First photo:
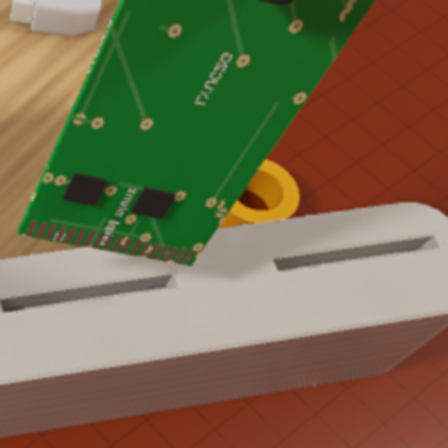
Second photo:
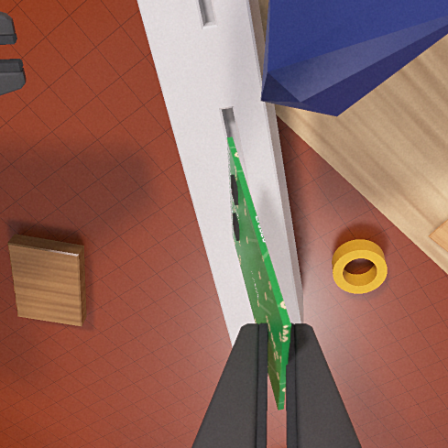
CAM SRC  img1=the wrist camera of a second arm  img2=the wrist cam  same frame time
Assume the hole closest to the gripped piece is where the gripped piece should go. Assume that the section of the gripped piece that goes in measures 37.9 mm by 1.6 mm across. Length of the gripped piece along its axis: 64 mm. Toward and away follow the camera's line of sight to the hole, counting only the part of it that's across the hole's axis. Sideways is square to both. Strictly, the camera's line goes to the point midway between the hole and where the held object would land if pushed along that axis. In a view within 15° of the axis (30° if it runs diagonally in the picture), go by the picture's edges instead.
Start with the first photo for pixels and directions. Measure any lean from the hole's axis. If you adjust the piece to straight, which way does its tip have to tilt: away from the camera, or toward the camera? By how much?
Away from the camera, 20.3 degrees

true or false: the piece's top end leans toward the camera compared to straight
false

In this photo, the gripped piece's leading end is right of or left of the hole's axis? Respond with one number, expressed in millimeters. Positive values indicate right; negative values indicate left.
-0.4

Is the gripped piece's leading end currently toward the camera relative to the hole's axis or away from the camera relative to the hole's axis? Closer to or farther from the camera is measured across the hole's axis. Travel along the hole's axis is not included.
toward

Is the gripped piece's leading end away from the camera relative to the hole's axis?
no

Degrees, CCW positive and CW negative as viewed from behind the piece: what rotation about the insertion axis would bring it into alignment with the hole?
8.7°

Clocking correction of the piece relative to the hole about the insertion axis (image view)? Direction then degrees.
CCW 8.7 deg
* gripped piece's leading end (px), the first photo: (106, 249)
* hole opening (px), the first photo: (90, 291)
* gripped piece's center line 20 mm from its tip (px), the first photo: (156, 161)
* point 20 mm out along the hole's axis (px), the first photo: (115, 234)
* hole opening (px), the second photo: (239, 169)
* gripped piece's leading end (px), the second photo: (232, 189)
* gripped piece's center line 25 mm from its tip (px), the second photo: (249, 249)
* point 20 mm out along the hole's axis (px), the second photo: (233, 198)
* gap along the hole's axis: 16.3 mm
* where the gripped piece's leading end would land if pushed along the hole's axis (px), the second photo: (236, 166)
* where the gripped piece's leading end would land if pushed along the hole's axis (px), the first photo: (86, 294)

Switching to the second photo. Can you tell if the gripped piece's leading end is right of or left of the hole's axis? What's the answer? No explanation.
left
